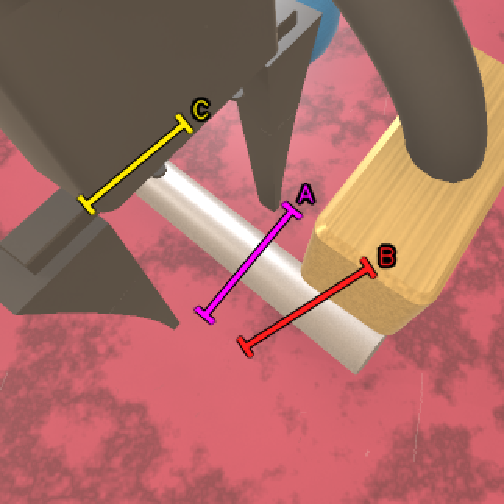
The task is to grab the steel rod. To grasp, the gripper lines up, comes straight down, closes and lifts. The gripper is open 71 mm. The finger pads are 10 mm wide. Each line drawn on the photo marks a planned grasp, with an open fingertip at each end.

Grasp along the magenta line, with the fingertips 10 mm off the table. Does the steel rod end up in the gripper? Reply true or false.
true
